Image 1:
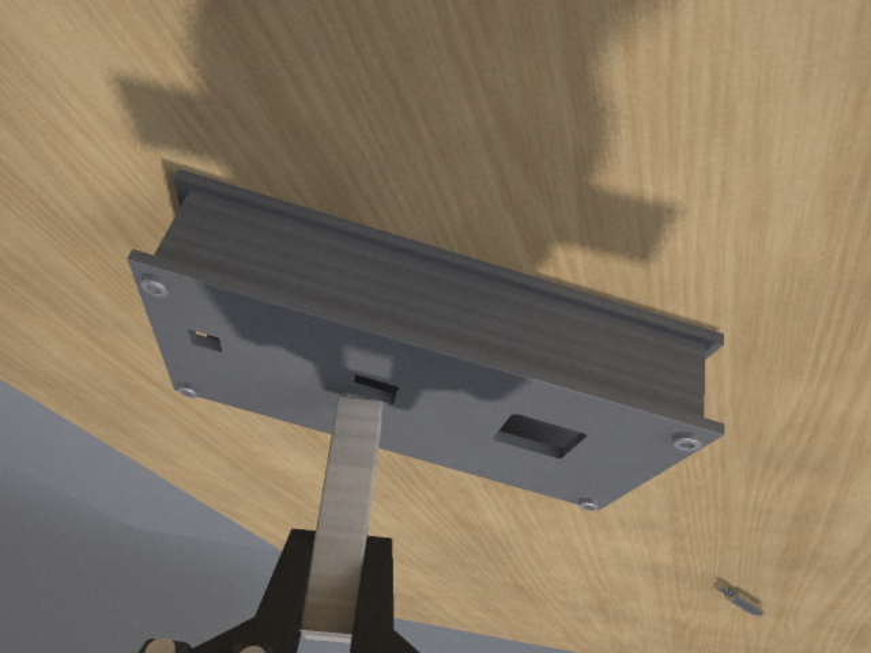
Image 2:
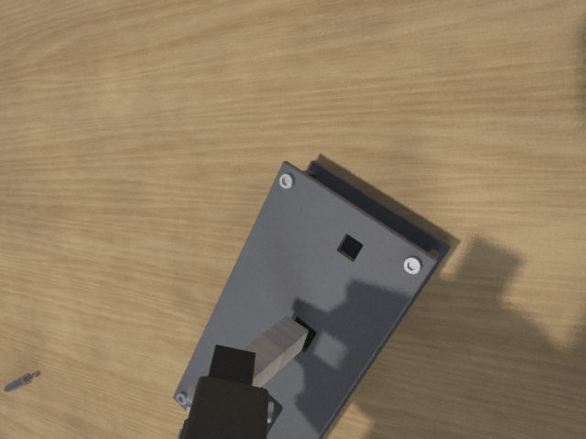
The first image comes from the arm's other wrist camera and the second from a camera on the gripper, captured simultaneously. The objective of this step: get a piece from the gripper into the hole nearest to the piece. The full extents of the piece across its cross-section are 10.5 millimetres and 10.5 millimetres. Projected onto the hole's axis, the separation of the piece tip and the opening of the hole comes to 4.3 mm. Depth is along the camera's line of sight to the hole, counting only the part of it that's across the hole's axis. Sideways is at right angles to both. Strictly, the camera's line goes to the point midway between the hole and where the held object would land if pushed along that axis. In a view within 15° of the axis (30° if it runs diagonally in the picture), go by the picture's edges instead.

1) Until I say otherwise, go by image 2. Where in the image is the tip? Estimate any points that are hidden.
(294, 332)
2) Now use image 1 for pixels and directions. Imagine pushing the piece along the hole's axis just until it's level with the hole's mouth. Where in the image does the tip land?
(365, 389)
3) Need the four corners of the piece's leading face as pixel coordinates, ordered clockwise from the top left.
(340, 395), (380, 399), (379, 414), (342, 410)
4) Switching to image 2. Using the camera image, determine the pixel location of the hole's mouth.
(300, 334)
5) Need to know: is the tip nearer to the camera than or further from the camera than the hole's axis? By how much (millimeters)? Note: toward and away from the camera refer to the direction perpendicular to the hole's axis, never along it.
1.4 mm nearer
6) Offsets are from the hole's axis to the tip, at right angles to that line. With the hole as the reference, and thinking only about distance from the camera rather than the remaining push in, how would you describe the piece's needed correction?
Further from the camera
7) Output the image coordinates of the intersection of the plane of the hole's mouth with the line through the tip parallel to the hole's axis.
(300, 328)
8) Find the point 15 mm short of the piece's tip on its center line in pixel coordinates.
(271, 351)
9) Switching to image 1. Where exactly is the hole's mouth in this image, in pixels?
(374, 389)
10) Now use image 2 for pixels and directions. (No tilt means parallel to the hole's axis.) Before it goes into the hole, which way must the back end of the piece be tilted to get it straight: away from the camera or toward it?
The back end must be tilted 8° toward the camera.
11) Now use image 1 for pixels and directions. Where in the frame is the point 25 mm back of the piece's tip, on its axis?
(345, 510)
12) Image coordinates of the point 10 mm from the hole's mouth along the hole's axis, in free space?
(362, 427)
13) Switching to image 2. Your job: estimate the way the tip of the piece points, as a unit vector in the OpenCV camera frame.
[0.54, -0.24, 0.80]
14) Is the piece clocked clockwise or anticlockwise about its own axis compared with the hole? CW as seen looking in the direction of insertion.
anticlockwise
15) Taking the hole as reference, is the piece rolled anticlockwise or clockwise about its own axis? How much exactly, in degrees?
6° anticlockwise
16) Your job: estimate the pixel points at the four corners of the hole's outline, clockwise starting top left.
(295, 314), (317, 332), (304, 353), (283, 335)
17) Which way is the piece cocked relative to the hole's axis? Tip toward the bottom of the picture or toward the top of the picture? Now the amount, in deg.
3° up
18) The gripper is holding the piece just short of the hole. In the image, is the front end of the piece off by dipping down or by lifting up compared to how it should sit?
up
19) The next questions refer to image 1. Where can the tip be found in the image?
(360, 405)
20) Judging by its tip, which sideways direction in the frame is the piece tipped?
Left
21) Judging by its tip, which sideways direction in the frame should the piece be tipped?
Right
